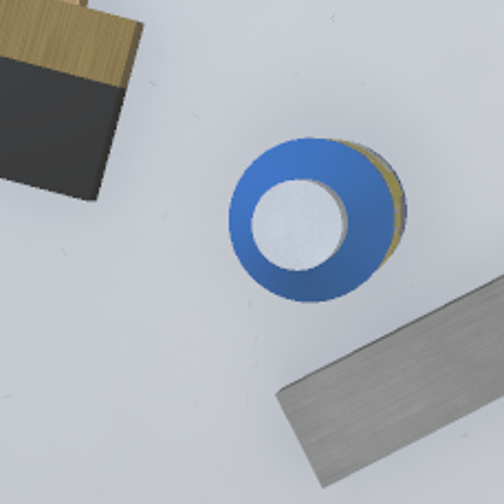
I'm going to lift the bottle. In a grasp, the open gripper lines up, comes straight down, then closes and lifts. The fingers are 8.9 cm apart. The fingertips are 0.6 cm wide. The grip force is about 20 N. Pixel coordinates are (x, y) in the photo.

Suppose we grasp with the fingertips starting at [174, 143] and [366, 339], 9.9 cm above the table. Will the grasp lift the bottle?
No
